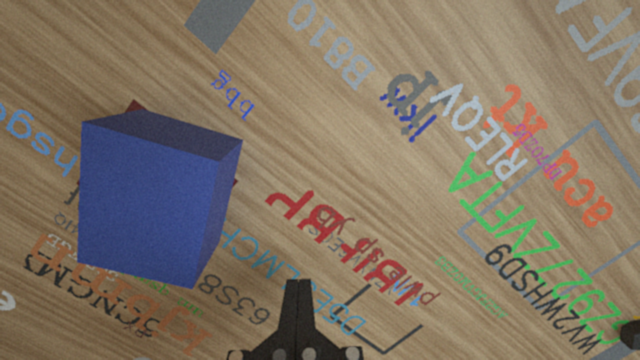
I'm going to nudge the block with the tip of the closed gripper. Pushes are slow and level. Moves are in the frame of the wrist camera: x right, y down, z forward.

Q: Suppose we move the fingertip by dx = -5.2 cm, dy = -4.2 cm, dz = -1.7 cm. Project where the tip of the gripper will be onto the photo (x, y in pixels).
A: (169, 206)

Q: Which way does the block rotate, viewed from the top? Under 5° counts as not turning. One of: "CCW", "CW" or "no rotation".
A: no rotation
